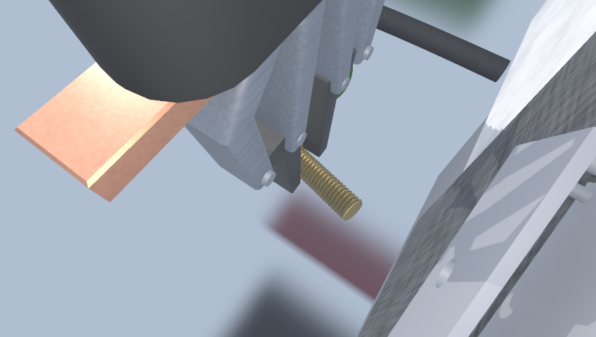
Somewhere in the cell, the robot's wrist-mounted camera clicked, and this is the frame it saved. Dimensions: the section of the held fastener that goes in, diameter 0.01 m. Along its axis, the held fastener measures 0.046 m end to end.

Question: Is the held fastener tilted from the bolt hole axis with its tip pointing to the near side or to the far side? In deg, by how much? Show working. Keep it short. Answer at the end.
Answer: If it were straight, the held fastener would be seen about 92° from end-on
It's seen about 106° from end-on
Its rear end leans 106 - 92 = 14° to the far side, so its tip points to the near side
So: Near side, 14 degrees
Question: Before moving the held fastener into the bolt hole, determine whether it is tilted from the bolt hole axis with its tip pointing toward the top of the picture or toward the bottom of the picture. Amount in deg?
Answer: Down, 11 degrees
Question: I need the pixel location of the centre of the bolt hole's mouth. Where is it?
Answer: (445, 273)
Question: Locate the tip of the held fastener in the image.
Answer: (353, 211)
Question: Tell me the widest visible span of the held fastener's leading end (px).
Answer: 27 px
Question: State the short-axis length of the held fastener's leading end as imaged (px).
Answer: 7 px
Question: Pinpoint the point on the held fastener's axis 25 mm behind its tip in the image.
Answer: (308, 168)
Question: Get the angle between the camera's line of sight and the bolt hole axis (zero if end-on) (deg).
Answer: 76 degrees
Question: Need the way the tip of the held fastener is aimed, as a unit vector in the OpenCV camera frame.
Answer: [0.64, 0.61, -0.46]
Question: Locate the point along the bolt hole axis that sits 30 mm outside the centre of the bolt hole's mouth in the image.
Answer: (368, 224)
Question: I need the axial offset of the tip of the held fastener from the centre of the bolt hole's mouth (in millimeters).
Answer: 36.7 mm
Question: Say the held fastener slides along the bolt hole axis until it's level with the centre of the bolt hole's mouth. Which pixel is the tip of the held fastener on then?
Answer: (448, 271)
